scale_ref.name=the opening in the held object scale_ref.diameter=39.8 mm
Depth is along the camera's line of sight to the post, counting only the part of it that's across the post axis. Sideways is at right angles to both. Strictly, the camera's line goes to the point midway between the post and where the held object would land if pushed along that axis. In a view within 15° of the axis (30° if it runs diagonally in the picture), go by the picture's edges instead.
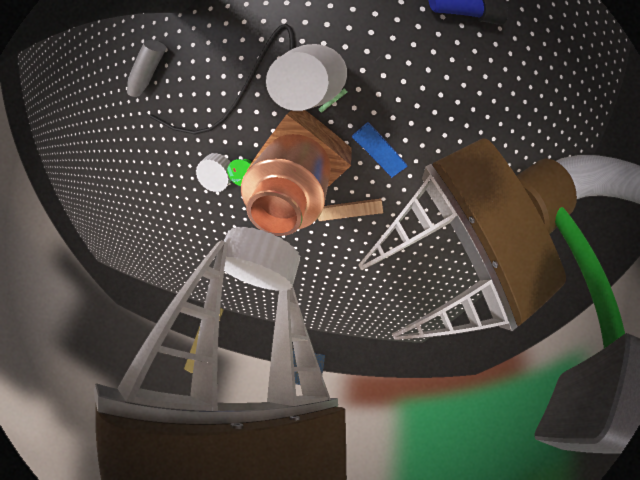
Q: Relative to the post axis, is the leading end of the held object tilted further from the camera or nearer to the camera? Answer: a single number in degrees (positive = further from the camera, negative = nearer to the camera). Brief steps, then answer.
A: Leading end at (262, 248)
10 mm back along its center line: (257, 264)
If it were straight, that would be at (257, 261)
The difference has a component of 2.8 px further from the camera
At about 1.01 px/mm, that's 2.8 / 1.01 = 2.8 mm
Its tail end leans asin(2.8 / 10) = 16° that way, so its leading end points nearer to the camera
So: -16

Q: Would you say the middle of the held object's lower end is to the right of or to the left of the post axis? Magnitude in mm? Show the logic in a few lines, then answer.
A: Leading end at (262, 248), post at (273, 215)
Gap along the axis ≈ 29.4 mm
Pushed straight on, it lands at (276, 216)
Its miss has a component of 2.7 px to the right
Scale that way ≈ 1.49 px/mm
Offset = 2.7 / 1.49 = 1.8 mm
So: Right, 1.8 mm
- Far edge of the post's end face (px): (266, 233)
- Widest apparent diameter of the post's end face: 56 px
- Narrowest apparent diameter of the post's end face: 41 px
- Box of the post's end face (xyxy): [247, 192, 301, 235]
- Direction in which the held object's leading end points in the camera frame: [0.21, -0.85, 0.48]
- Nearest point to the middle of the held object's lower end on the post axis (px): (259, 247)
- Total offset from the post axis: 1.8 mm
